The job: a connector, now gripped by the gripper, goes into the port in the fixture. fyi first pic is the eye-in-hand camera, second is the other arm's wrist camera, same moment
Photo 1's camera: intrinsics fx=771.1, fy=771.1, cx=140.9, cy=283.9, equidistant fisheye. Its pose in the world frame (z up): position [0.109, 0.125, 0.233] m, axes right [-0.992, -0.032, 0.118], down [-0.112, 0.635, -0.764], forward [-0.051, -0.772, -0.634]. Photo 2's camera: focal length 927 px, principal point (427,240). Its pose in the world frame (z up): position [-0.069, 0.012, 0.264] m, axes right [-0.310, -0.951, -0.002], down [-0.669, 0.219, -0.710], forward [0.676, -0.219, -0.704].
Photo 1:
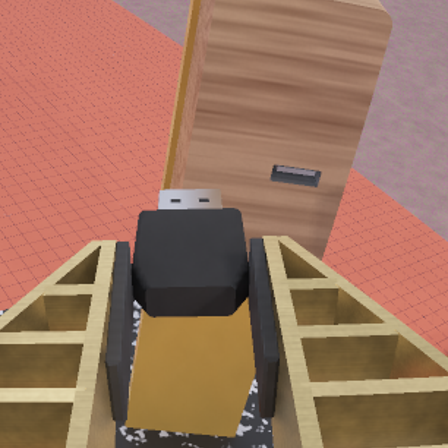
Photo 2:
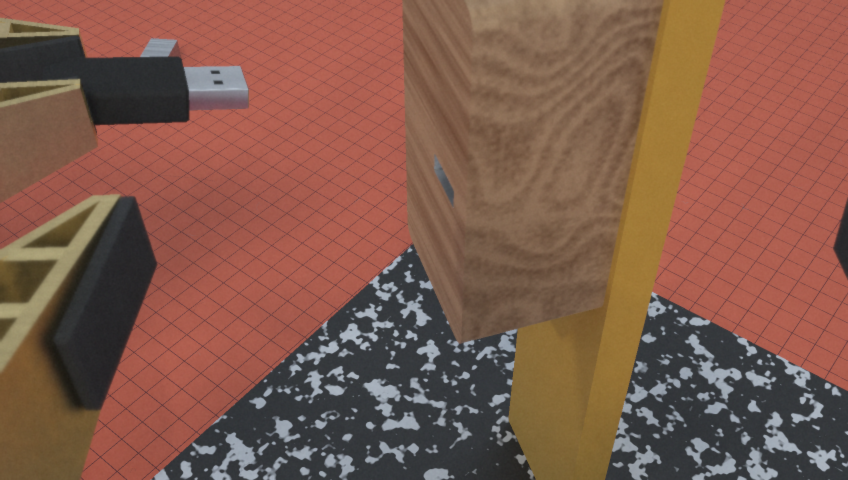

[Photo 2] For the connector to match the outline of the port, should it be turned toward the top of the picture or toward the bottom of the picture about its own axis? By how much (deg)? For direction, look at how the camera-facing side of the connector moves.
down, 10°

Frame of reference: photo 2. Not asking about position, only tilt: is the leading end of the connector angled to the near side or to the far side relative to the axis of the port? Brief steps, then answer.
If it were straight, the connector would be seen about 86° from end-on
It's seen about 83° from end-on
Its back end leans 86 - 83 = 3° to the near side, so its leading end points to the far side
So: far side

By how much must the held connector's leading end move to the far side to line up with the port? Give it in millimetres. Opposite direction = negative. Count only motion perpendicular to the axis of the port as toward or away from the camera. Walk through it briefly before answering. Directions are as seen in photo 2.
Photo 2: leading end at (245,86), port at (443,180)
Photo 1: leading end at (190,199), port at (295,176)
Let g be the gap along the axis, d the offset away from photo 2's camera, and s the offset downward in photo 2
s ≈ -26.4 mm
In photo 2 it looks 36.1 mm out along the axis: 0.97 g + 0.25 d + 0.02 s = 36.1
In photo 1 it looks -21.1 mm across the axis (right is positive): -0.97 d + 0.23 s = -21.1
Solving: g = 33.8 mm, d = 15.5 mm
So: -15.5

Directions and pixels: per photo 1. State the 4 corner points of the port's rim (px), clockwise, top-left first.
(273,164), (322,171), (317,187), (269,180)

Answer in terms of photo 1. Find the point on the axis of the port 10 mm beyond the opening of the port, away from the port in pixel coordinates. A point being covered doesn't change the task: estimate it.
(301,198)

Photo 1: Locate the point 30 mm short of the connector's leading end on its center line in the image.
(190,274)

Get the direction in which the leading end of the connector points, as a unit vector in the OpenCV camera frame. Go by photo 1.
[0.05, -0.50, 0.87]

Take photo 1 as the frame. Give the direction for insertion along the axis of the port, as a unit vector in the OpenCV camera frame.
[0.03, -0.63, 0.77]

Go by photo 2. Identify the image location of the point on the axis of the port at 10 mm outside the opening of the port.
(396,190)

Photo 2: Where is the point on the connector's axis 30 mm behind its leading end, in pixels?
(91,90)

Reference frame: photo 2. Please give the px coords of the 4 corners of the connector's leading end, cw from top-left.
(241,65), (249,88), (249,109), (241,85)

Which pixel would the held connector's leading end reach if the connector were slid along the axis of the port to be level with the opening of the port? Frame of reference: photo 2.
(401,58)

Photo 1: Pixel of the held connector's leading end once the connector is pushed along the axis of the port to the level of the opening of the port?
(187,120)

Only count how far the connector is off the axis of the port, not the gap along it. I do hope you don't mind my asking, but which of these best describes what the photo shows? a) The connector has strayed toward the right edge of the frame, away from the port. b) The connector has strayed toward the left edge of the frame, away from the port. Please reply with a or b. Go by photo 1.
b

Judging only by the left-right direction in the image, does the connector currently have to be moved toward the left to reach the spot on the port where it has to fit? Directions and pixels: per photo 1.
No
